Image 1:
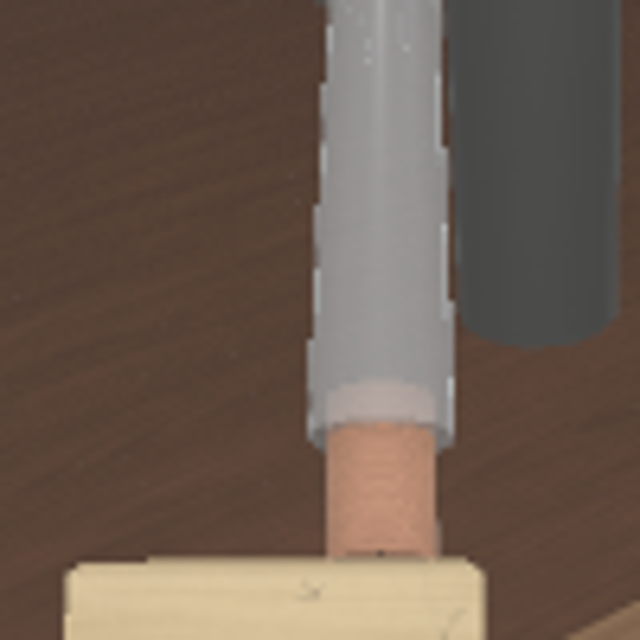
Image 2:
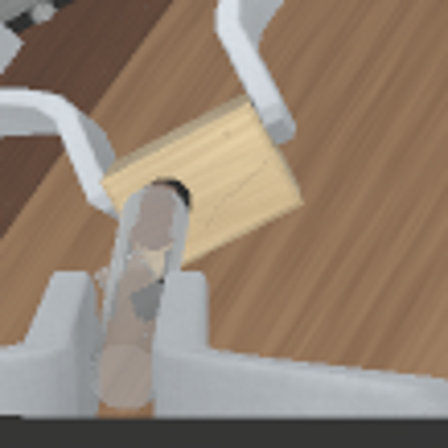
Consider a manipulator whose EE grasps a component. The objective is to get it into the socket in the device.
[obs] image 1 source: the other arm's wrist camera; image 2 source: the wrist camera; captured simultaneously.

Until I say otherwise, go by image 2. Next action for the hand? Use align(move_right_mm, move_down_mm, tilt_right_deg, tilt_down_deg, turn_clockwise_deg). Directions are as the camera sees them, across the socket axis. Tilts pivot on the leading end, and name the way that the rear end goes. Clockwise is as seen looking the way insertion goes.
align(1.4, -0.2, -1, -2, 0)
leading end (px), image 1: [381, 562]
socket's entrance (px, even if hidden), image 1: [362, 576]
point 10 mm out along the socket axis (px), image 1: [363, 432]
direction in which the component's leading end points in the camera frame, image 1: [0.01, 0.99, -0.11]
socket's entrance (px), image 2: [166, 202]
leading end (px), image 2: [157, 204]
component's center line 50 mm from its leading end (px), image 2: [135, 322]
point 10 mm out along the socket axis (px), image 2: [162, 217]
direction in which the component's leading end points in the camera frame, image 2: [-0.02, -0.36, 0.93]
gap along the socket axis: 0.8 mm
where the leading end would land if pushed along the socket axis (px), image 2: [158, 203]
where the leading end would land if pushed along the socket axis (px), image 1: [381, 575]
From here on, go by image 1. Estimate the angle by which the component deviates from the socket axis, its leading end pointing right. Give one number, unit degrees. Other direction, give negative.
0
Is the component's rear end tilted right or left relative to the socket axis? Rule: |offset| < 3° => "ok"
ok
